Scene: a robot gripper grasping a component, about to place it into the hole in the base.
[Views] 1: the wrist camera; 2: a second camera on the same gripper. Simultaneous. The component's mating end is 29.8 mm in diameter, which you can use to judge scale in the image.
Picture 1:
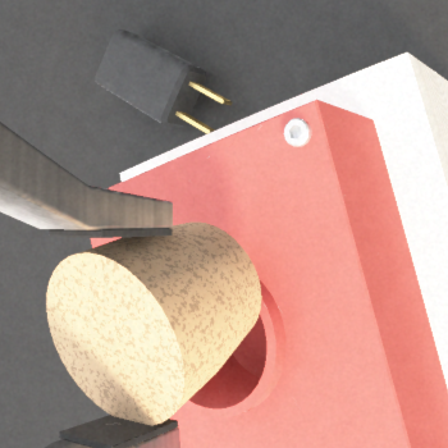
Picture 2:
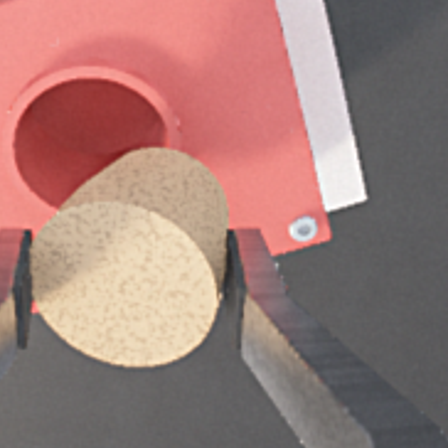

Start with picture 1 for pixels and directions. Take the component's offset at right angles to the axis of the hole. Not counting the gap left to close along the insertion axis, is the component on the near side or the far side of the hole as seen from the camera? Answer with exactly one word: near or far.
near

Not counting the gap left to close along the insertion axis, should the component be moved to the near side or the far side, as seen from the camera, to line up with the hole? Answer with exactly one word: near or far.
far

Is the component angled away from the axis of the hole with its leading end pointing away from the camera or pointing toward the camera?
toward

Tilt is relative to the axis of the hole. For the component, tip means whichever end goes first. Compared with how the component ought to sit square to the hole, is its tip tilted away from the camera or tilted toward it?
Toward it

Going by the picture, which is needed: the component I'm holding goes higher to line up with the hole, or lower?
lower

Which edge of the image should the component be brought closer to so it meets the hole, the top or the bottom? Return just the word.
bottom
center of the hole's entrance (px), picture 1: [206, 340]
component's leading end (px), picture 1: [207, 282]
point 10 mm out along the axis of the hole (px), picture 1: [178, 347]
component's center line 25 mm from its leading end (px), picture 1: [123, 334]
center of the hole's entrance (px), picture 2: [91, 150]
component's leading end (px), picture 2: [162, 208]
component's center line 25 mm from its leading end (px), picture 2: [125, 277]
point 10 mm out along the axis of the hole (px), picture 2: [89, 174]
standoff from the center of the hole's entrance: 10 mm
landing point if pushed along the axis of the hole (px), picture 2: [161, 184]
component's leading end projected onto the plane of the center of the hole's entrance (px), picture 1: [234, 279]

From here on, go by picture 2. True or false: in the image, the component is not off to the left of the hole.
True

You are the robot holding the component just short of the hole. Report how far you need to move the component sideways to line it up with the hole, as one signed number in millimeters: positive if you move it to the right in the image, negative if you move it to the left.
-14 mm
